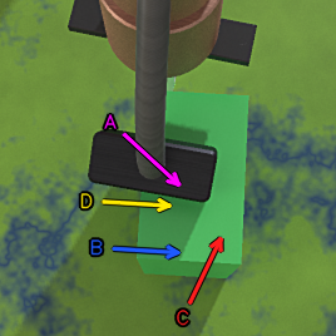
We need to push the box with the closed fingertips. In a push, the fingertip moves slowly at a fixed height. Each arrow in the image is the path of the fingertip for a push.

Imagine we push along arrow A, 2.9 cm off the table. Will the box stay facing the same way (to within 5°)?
No
